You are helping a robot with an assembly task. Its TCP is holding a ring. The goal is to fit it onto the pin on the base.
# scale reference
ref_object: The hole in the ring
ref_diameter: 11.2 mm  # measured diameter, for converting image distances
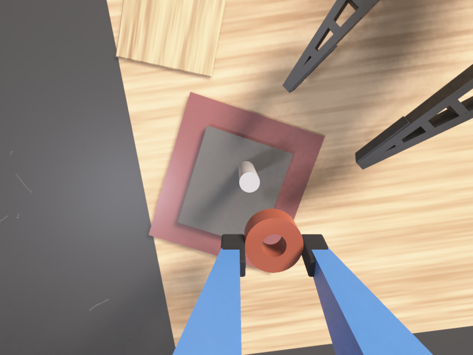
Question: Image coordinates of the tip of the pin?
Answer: [249, 182]
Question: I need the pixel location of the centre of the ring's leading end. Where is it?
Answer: [270, 233]
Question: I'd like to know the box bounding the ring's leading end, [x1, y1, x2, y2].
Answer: [244, 208, 297, 258]
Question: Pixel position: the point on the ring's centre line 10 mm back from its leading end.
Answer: [273, 242]
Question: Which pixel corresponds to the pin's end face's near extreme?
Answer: [246, 172]
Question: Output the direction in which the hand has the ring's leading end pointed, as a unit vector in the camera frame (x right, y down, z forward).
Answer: [0.00, -0.20, 0.98]
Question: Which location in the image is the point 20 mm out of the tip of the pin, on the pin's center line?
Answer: [251, 190]
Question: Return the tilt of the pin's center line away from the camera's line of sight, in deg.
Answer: 11°
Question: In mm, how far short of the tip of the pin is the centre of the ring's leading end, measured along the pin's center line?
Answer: Can't tell exactly from nearly end-on: probably 0 to 10 mm. A side view would help.
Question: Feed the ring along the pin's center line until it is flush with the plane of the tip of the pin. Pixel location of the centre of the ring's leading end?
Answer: [270, 232]
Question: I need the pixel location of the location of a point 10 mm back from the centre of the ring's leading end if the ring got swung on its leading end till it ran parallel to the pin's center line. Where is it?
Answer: [273, 241]
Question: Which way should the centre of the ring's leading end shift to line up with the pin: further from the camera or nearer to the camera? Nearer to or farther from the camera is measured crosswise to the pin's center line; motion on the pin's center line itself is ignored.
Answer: Nearer
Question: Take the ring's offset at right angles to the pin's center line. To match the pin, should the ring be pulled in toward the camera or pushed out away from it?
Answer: Pulled in
